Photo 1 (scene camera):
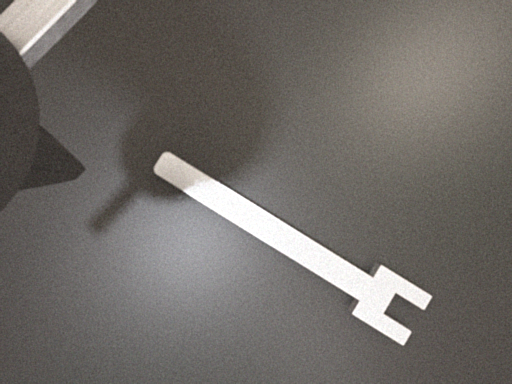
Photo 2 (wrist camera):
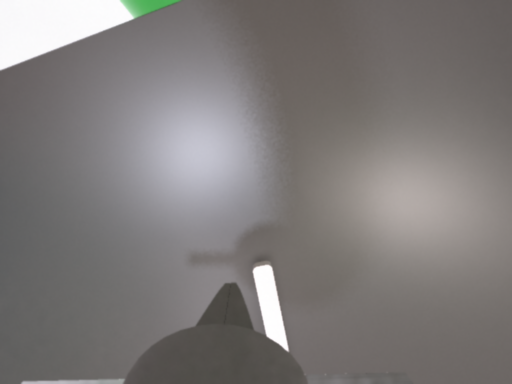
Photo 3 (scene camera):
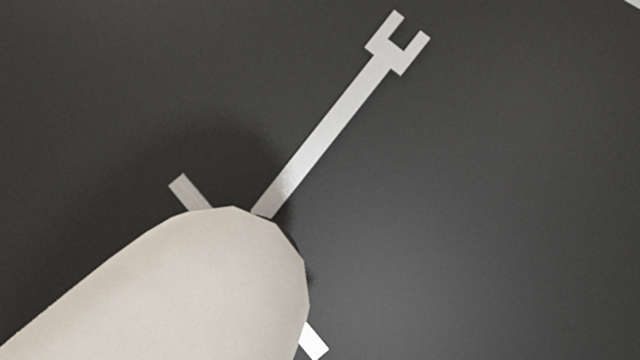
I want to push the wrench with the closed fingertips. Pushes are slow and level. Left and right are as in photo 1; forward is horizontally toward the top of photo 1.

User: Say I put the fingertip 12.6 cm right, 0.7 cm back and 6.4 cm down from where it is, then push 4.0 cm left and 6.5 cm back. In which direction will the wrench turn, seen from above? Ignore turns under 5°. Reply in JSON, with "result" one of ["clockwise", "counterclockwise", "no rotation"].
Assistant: {"result": "counterclockwise"}
